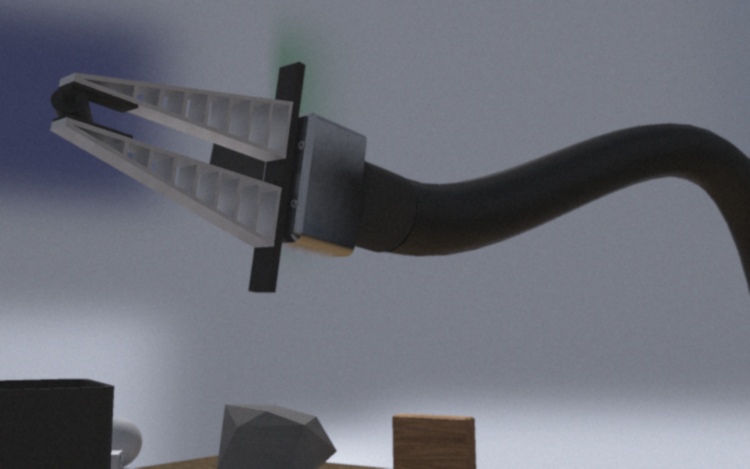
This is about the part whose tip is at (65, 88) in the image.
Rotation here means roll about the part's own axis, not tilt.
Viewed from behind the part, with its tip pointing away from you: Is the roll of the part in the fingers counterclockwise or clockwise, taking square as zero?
Clockwise
